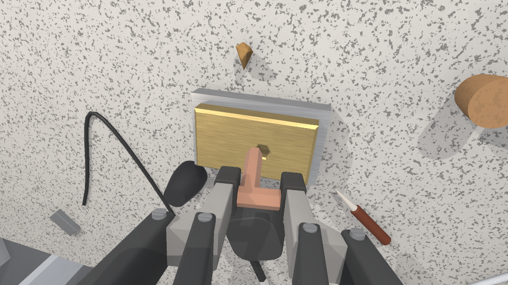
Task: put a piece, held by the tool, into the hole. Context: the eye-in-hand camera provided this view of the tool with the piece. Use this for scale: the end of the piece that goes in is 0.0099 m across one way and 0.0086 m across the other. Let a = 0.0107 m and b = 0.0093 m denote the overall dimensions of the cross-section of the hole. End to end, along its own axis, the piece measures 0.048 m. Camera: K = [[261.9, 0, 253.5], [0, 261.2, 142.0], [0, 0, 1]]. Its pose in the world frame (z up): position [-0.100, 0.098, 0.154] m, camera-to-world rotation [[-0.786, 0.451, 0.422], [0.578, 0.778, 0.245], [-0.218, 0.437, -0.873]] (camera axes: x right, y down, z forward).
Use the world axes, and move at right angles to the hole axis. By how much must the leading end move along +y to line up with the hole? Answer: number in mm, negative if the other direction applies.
7.6
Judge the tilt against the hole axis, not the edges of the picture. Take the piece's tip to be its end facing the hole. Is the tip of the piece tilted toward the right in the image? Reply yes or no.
no
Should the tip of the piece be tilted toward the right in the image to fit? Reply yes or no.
yes
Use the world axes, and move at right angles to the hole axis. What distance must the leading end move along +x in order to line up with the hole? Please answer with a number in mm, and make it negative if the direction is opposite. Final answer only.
3.7
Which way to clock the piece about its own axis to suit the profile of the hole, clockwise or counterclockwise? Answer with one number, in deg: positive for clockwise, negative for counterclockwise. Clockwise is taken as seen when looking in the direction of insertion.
0
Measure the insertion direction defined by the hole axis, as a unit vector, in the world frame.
[0.00, 0.00, -1.00]
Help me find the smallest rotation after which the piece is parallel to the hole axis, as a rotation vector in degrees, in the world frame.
[5, 7, 0]
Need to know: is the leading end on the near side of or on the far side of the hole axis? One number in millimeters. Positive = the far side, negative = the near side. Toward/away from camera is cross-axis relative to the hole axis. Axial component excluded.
-7.3
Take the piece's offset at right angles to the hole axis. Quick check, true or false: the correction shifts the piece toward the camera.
False
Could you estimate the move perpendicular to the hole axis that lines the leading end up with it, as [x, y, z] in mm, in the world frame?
[3.7, 7.6, 0.0]
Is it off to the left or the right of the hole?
left
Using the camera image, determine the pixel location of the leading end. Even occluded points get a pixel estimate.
[254, 153]
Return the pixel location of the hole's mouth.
[262, 151]
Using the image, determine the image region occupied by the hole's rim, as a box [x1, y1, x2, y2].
[255, 145, 269, 158]
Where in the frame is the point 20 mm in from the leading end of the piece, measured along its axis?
[252, 170]
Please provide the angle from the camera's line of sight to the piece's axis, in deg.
30
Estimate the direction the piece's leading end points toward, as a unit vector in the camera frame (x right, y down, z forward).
[0.07, -0.45, 0.89]
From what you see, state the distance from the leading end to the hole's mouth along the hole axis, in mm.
17.4
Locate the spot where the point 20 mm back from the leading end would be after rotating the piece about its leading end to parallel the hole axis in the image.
[246, 170]
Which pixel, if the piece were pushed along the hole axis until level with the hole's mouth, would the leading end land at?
[260, 141]
